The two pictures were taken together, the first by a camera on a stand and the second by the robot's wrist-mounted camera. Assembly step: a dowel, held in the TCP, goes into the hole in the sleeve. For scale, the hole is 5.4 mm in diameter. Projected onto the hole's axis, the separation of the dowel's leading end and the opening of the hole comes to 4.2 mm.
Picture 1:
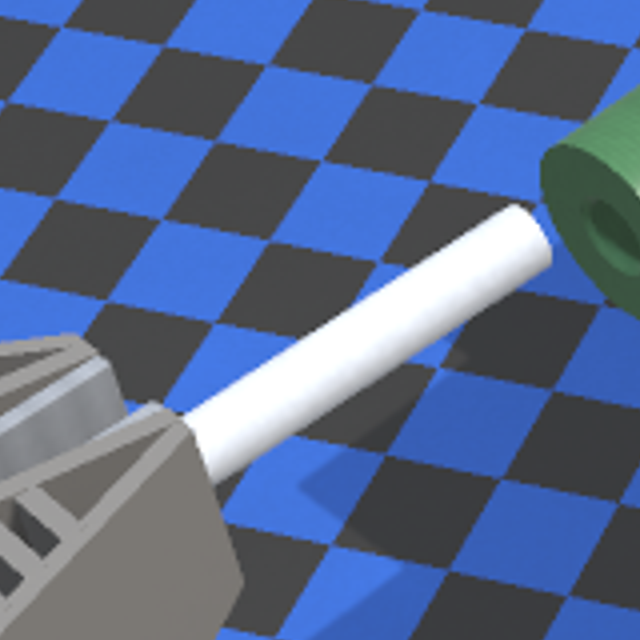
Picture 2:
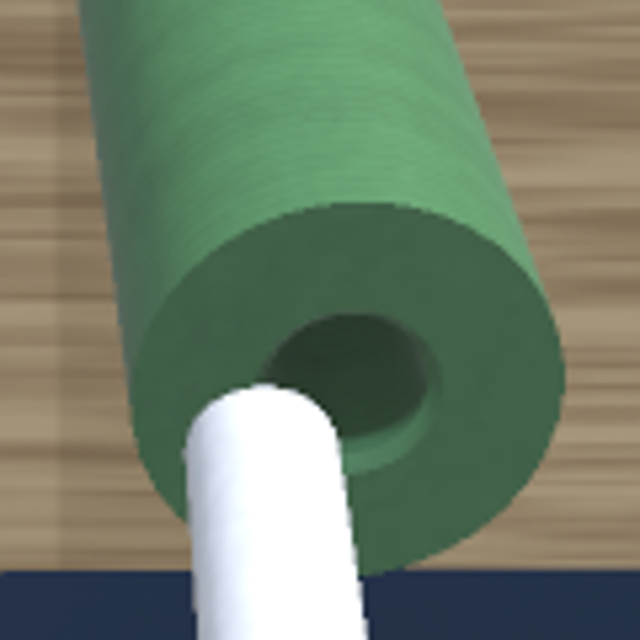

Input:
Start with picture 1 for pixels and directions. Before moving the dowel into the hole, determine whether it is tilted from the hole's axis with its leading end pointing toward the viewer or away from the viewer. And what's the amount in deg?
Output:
Toward, 2°
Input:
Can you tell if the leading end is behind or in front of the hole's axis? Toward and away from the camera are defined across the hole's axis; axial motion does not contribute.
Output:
Behind
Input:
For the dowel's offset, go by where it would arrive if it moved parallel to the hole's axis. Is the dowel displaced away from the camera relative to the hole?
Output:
Yes
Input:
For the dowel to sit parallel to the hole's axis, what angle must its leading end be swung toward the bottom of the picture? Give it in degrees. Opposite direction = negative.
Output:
-2
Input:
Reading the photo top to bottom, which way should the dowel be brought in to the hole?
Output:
Toward the bottom
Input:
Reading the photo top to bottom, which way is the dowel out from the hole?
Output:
Toward the top
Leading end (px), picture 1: [529, 236]
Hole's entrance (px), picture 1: [612, 236]
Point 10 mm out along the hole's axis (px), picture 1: [500, 317]
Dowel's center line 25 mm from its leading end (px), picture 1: [226, 433]
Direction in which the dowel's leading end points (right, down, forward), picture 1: [0.72, -0.53, 0.44]
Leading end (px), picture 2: [261, 453]
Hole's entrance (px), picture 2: [348, 393]
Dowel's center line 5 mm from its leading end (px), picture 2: [274, 566]
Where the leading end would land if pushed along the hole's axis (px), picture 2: [245, 367]
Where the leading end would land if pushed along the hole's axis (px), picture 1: [575, 203]
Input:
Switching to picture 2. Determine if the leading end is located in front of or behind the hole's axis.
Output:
In front
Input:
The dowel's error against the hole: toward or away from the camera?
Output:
Toward
